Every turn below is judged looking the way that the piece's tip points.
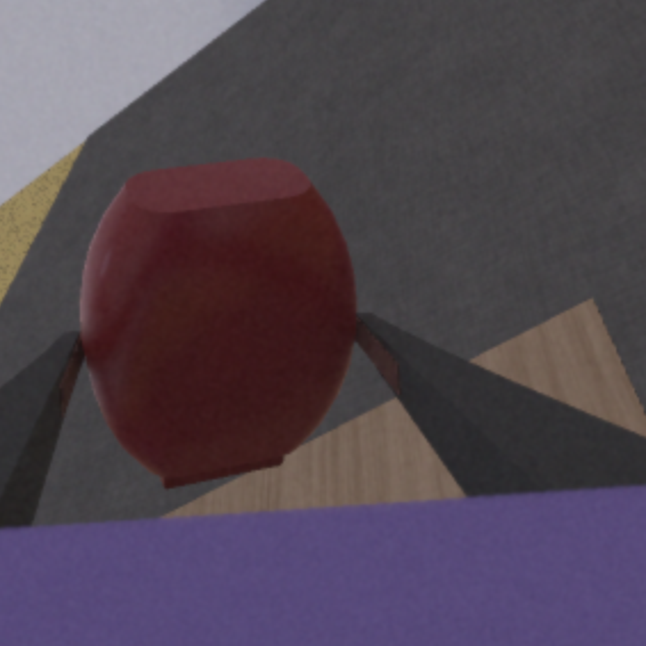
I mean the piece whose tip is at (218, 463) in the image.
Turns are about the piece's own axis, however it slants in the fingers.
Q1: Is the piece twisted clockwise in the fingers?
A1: no
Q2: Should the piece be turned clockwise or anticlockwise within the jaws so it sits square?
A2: clockwise
